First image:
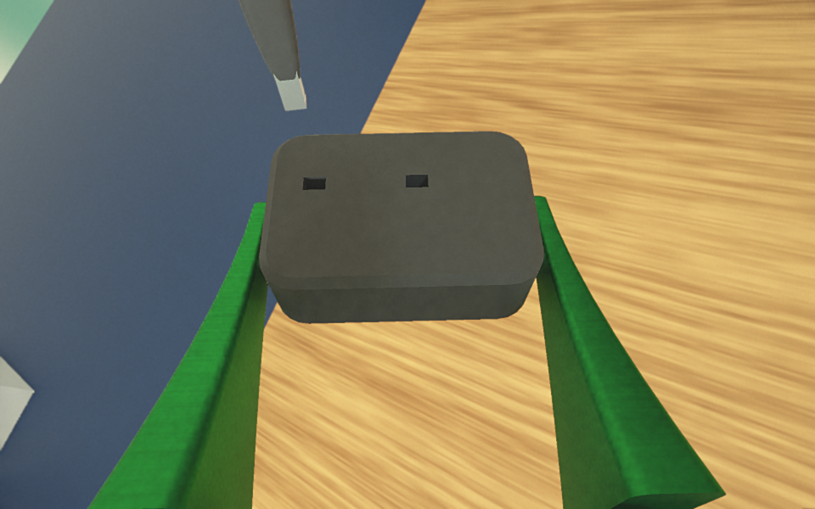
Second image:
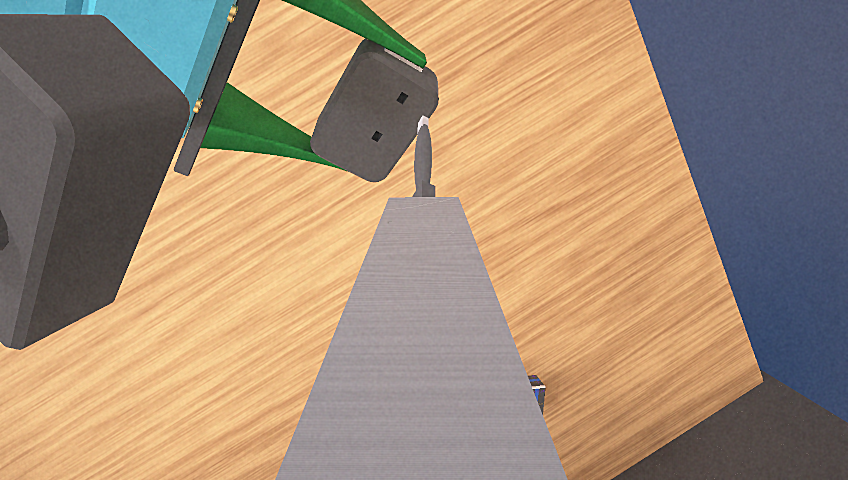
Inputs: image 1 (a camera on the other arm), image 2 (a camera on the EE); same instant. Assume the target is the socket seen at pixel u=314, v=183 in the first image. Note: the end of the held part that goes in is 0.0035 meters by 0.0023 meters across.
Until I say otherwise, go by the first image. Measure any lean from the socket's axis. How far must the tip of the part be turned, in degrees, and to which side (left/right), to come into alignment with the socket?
2 degrees, left

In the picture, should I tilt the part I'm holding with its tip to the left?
Yes

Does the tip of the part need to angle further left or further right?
Further left

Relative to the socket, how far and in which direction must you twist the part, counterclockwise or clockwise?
Twist it 6° clockwise.

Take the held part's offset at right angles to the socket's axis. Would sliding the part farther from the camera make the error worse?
Yes

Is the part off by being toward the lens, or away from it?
Away from the lens, 8 mm.

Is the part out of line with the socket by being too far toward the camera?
No

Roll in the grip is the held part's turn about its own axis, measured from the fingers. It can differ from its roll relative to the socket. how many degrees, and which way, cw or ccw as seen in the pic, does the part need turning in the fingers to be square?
28° ccw

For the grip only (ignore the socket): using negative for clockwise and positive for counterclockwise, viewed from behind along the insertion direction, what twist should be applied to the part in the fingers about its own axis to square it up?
28°

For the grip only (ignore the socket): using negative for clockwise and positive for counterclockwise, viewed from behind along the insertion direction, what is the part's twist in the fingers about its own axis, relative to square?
-28°
